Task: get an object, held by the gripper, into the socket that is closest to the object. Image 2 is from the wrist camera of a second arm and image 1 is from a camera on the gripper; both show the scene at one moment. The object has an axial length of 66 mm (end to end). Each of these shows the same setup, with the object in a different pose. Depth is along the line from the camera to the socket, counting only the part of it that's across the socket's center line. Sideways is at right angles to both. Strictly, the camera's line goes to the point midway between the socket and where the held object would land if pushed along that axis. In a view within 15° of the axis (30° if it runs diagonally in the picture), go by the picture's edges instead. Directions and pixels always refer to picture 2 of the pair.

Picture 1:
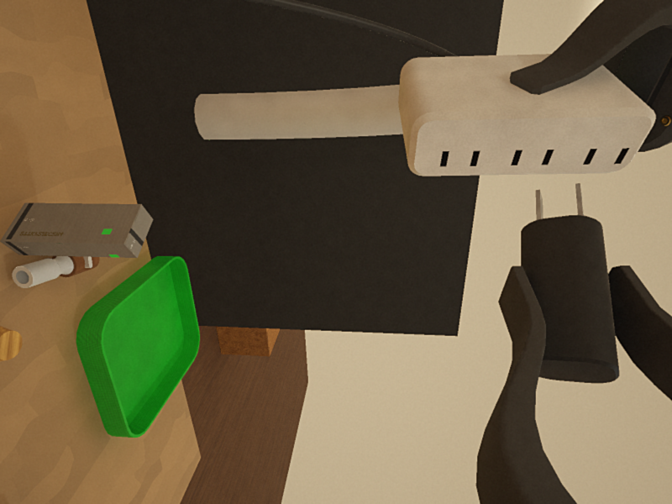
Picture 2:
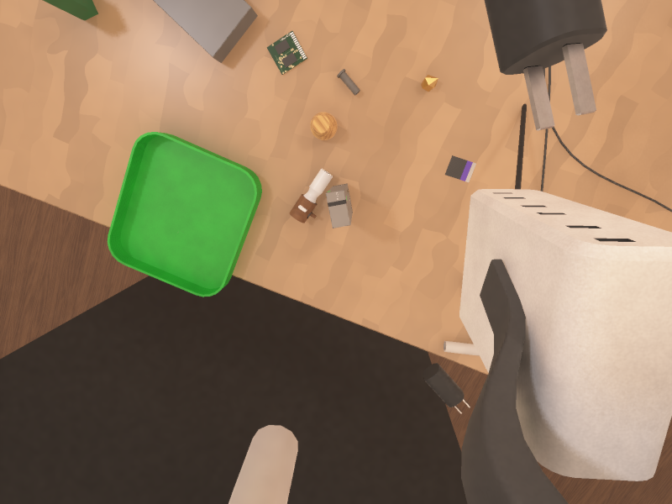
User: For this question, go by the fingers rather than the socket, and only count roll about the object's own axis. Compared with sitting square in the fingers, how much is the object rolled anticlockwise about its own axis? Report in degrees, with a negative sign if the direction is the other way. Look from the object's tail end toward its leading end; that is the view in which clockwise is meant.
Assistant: 30

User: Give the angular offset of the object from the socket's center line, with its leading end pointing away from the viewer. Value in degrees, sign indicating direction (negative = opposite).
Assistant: -4

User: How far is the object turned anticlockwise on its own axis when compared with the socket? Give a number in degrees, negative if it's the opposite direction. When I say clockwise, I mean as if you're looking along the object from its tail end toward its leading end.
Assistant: 28

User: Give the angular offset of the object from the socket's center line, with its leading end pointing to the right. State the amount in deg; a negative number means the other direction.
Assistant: 19

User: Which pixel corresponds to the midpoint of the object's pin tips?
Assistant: (565, 121)

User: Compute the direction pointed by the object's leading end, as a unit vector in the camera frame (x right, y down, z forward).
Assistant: [0.25, 0.97, 0.07]

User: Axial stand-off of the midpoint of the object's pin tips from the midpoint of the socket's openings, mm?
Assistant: 25.7 mm

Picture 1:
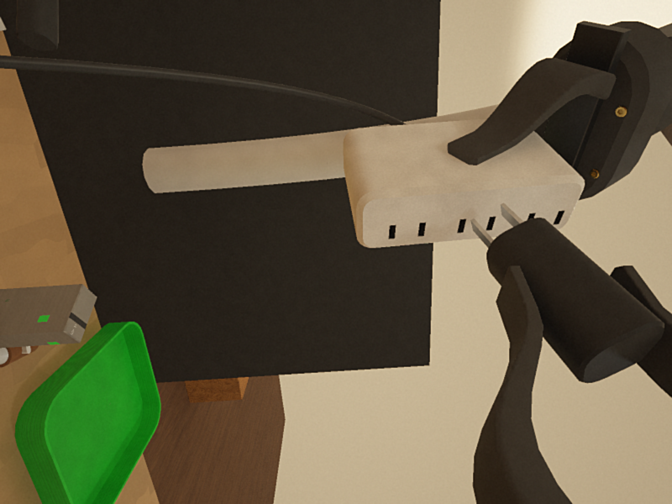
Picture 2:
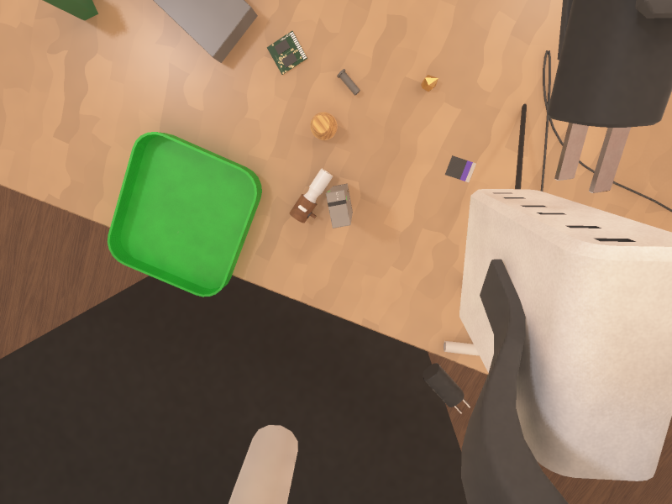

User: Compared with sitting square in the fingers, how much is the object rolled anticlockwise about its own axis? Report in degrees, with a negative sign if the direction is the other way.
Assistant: 21

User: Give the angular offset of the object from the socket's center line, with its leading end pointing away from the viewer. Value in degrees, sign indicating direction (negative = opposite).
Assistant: 10

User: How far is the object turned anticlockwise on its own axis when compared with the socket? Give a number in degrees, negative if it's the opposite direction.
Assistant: 21

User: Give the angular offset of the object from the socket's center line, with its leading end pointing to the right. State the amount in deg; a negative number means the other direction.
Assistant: -5

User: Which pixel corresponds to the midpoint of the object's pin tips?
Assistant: (580, 185)

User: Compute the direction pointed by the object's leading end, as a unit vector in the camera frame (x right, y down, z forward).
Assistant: [0.01, 0.89, 0.46]

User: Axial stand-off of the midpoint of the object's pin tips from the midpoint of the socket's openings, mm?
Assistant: 7.5 mm
